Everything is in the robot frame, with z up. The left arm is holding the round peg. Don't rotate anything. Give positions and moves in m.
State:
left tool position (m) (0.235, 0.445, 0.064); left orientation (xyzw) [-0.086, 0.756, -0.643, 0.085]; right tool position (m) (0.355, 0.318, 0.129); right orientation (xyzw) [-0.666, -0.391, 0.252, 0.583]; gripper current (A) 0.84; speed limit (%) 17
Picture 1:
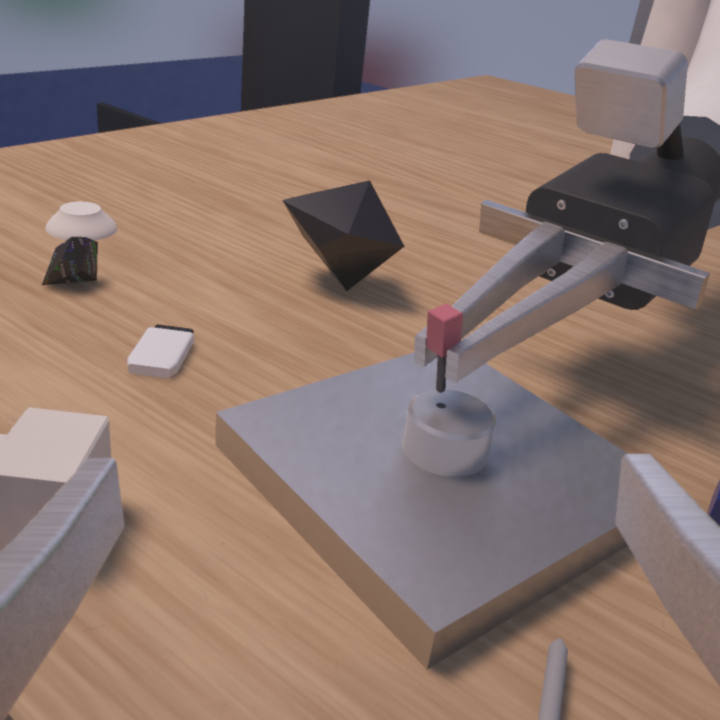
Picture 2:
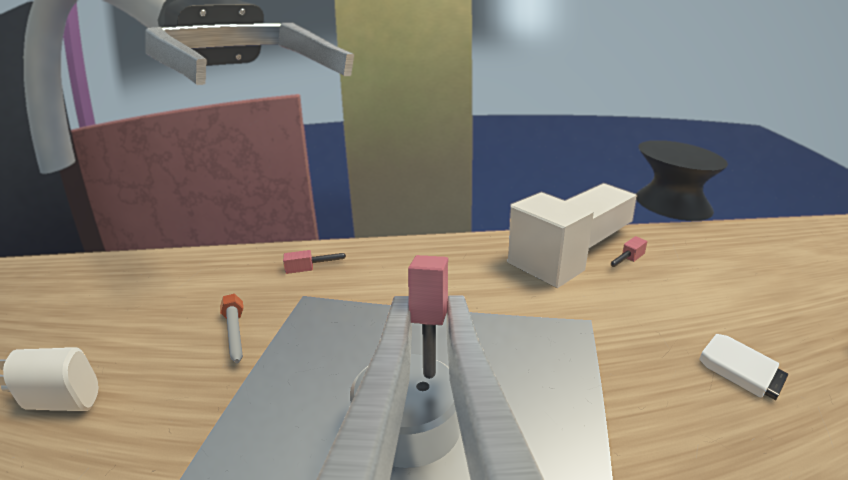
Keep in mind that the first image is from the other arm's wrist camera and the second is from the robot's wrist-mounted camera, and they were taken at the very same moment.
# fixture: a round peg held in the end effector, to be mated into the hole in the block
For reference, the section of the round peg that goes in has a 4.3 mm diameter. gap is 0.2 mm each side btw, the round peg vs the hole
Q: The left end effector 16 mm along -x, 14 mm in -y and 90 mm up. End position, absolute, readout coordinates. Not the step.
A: (0.219, 0.431, 0.154)
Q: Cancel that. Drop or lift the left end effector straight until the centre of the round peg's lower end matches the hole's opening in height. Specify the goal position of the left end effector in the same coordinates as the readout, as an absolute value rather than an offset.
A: (0.235, 0.445, 0.058)
